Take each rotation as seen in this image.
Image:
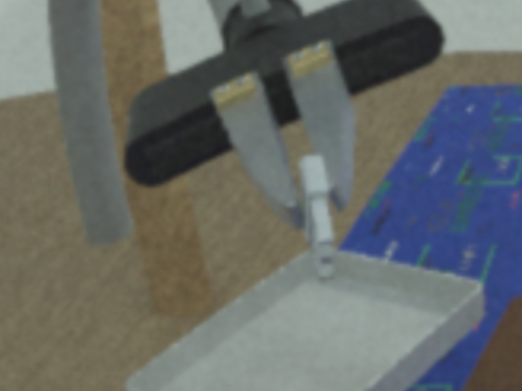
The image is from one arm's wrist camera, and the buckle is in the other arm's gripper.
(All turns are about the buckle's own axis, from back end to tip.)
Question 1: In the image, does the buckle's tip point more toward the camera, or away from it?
Toward
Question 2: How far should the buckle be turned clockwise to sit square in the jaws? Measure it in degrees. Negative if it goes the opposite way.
-18.0
